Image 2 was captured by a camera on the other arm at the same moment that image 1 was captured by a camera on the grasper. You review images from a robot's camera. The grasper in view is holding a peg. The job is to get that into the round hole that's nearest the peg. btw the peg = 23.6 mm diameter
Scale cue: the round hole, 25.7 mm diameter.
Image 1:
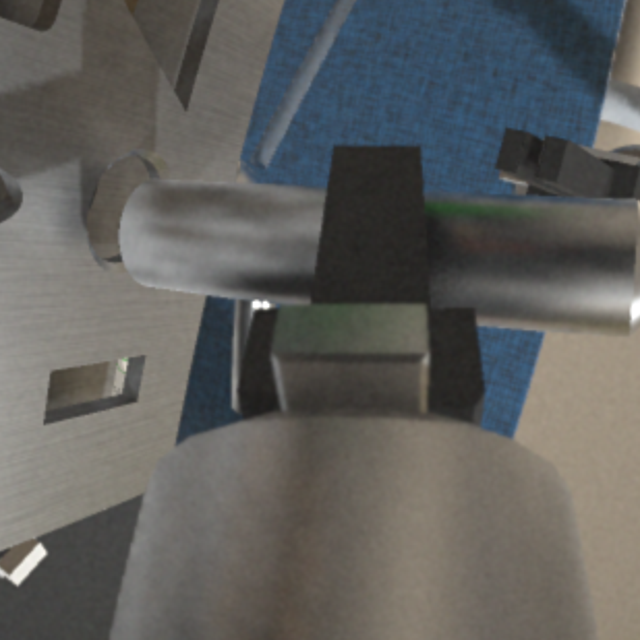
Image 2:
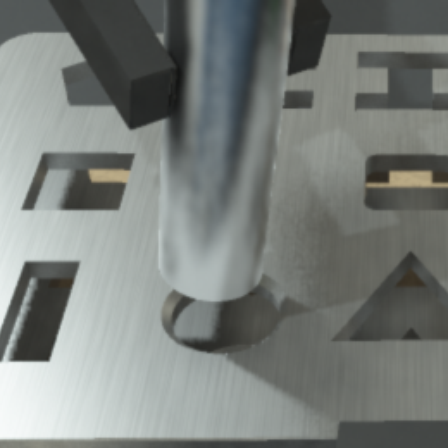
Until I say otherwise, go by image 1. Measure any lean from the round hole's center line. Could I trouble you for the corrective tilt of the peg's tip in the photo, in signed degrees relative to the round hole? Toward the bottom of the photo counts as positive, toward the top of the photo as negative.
-11°
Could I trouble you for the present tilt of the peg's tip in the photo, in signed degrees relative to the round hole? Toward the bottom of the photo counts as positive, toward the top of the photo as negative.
+11°
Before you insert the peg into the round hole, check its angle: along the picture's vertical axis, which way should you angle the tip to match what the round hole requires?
Up
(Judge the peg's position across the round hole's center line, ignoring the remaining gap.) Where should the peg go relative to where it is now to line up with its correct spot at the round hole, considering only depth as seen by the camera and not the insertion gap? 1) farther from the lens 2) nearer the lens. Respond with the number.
1
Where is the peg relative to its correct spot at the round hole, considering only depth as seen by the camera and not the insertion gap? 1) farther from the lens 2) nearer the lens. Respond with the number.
2
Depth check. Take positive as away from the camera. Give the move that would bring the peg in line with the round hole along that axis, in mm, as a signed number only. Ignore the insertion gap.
+3
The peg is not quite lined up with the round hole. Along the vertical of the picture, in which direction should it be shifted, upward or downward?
Upward
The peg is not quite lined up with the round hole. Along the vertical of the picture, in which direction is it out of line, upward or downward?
Downward
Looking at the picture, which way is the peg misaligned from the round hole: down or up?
Down
